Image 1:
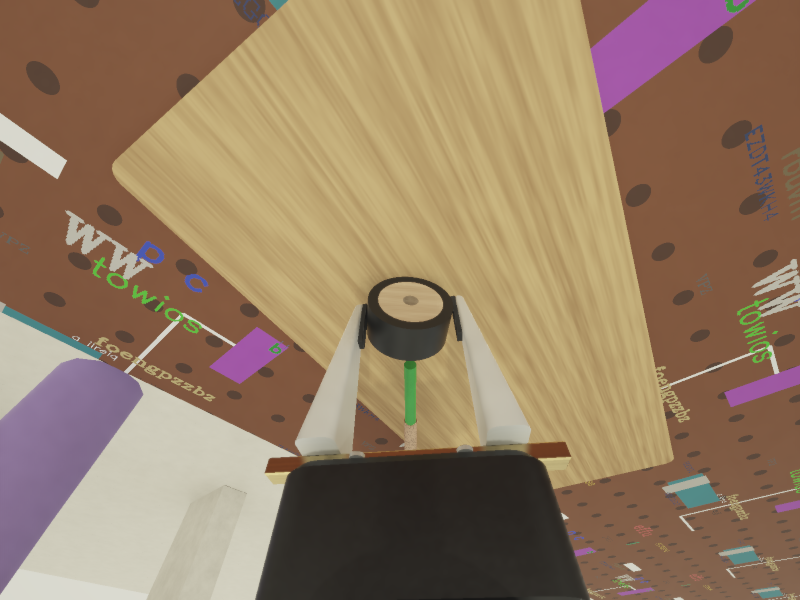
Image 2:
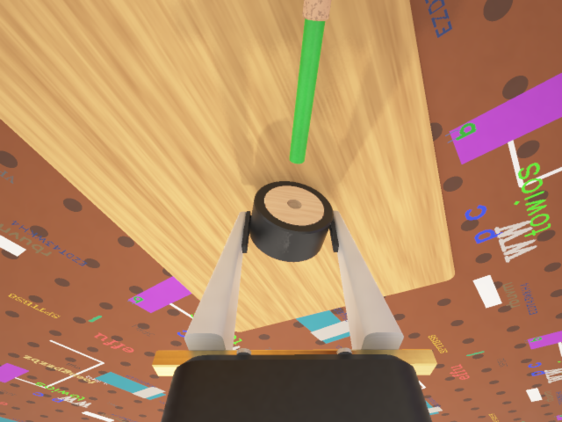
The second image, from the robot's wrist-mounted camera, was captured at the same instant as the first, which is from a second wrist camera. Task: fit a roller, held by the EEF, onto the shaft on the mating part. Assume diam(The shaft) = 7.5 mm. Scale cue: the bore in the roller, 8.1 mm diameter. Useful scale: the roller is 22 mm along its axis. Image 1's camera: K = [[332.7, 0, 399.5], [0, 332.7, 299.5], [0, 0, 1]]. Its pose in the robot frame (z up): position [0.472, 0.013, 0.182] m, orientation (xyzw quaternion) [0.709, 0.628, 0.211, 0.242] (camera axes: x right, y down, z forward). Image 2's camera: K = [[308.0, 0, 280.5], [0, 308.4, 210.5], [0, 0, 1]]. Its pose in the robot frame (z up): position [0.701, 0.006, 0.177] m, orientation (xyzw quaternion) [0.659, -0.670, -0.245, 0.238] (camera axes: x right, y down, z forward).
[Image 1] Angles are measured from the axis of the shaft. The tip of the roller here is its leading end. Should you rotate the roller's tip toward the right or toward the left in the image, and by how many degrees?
Toward the right, 6°
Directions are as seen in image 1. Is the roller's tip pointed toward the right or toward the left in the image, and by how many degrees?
Toward the left, 6°
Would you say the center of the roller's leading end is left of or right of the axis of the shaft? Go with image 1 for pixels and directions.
Left
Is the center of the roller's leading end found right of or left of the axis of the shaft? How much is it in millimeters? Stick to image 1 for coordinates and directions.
Left, 1.8 mm
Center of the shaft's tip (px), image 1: [410, 364]
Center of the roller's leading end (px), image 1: [406, 332]
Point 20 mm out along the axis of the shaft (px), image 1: [410, 340]
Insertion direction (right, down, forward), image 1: [0.02, 0.79, 0.61]
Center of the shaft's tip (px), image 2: [296, 159]
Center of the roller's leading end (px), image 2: [294, 204]
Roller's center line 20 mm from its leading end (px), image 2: [287, 230]
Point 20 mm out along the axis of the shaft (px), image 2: [292, 192]
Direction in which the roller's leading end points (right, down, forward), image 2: [0.19, -0.75, -0.63]
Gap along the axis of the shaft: 27.0 mm
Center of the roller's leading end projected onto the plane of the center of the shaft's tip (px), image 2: [300, 160]
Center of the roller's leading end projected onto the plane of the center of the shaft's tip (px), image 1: [407, 365]
